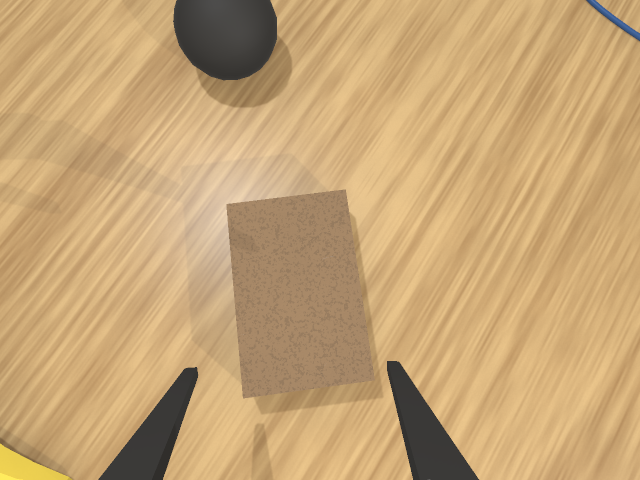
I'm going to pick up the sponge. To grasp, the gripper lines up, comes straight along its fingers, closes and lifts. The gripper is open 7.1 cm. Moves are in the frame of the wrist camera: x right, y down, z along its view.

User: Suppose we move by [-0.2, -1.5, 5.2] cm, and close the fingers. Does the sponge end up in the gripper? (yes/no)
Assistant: no
